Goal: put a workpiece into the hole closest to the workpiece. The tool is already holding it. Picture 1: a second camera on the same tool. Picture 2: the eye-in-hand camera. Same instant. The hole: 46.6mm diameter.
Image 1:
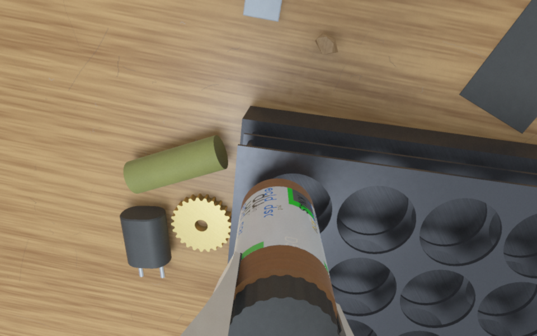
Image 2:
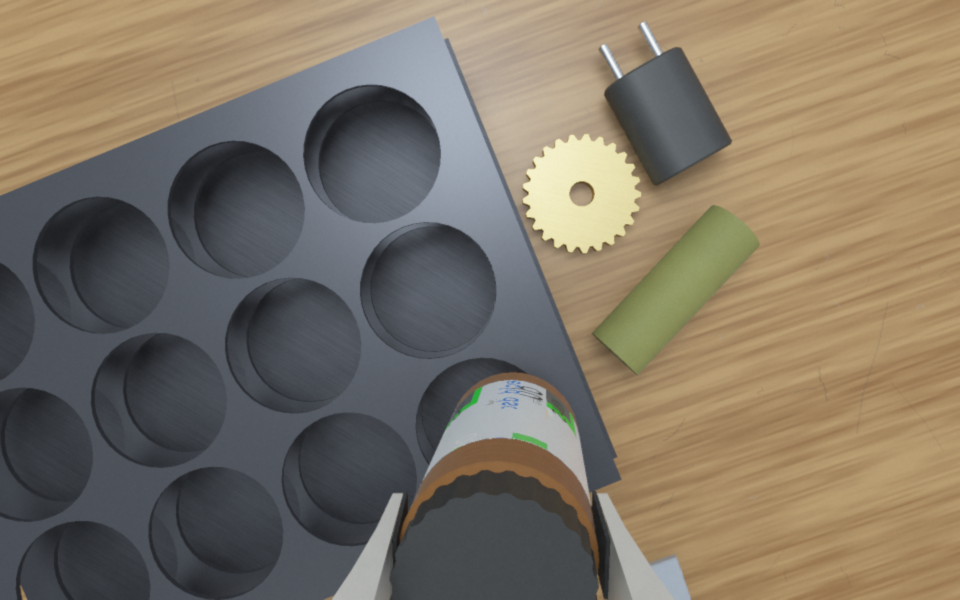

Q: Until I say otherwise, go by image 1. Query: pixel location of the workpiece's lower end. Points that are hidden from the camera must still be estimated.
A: (277, 210)

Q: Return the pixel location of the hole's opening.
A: (293, 209)

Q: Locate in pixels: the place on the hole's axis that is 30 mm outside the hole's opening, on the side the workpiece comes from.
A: (290, 235)

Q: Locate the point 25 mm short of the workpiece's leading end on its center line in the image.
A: (278, 232)

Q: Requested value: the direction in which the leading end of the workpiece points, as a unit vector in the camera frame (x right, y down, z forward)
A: [-0.01, -0.35, 0.94]

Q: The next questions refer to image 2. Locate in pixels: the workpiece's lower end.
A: (513, 433)

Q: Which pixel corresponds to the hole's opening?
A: (483, 425)

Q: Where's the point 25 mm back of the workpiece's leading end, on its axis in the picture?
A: (510, 459)

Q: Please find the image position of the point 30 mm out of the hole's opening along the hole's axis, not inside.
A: (482, 446)

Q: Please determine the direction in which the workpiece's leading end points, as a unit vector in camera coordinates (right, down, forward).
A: [0.07, -0.11, 0.99]

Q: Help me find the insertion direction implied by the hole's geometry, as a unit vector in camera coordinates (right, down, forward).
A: [0.00, -0.04, 1.00]

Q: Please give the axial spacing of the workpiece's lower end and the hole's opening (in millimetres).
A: 12.0

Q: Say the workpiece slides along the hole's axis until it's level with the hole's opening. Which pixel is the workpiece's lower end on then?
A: (512, 425)

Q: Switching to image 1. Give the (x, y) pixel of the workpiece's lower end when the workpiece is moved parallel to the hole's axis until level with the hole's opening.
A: (279, 201)

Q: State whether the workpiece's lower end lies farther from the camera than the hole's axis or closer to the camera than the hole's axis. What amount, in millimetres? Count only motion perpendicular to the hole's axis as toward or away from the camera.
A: 3.9 mm closer

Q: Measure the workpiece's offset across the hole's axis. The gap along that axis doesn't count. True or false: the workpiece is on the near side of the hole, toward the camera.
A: True

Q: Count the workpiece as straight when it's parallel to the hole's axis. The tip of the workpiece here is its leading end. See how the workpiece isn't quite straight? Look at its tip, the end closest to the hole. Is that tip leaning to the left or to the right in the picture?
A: Left

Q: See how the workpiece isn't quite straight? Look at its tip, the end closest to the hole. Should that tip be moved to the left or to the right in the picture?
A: Right

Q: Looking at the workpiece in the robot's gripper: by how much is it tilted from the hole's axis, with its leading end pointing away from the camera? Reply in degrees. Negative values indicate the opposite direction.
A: 2

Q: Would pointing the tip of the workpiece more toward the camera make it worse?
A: No

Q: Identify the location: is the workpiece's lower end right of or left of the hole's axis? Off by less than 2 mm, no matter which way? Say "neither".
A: left
